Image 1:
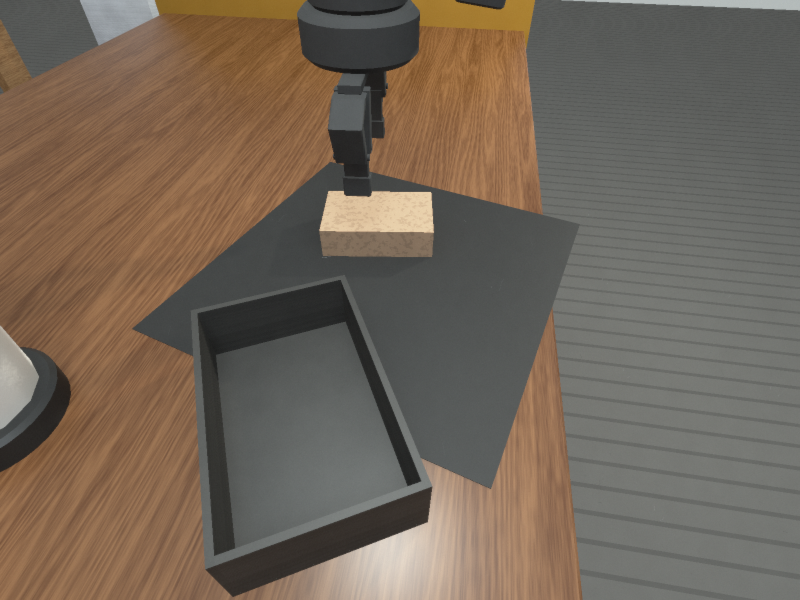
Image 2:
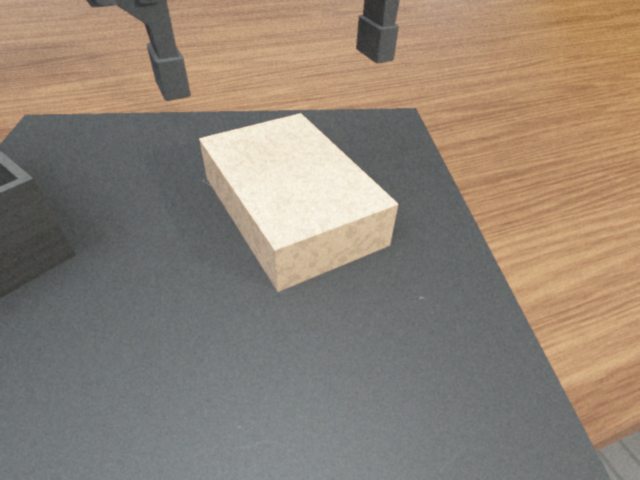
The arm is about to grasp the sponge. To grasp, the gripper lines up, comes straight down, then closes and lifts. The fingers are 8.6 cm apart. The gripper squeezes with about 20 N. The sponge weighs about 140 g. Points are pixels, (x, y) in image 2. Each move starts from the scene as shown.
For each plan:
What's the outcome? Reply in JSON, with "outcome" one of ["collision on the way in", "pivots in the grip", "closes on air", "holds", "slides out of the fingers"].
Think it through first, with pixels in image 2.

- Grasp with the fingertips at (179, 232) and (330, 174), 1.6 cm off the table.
Way in: a finger hits the sponge at (343, 166).
Answer: {"outcome": "collision on the way in"}

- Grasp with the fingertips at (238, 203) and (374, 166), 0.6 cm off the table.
Way in: a finger hits the sponge at (225, 161).
Answer: {"outcome": "collision on the way in"}

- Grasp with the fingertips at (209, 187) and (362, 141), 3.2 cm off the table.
Way in: clear.
Between the pads: nothing. They close 0.5 cm short of it.
Answer: {"outcome": "closes on air"}
